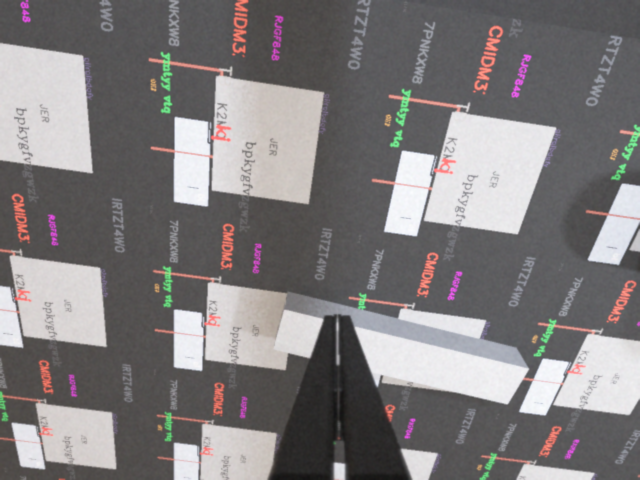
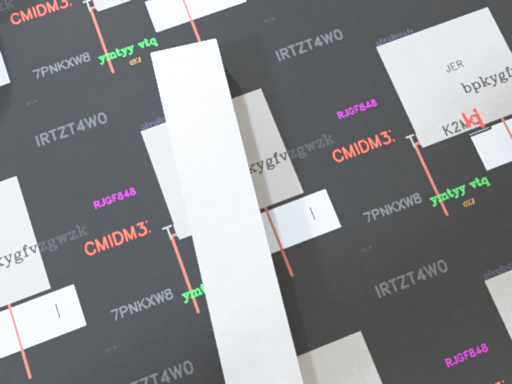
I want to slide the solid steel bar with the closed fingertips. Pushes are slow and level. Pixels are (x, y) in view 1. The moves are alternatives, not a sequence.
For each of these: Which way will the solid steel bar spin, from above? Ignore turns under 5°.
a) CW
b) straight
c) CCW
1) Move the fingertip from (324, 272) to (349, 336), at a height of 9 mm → c
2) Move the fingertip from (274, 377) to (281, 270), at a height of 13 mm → a
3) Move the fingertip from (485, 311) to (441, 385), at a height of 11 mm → a
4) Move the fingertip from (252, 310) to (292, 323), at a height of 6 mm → b
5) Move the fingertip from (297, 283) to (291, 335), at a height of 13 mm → c
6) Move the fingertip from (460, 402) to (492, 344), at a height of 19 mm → c
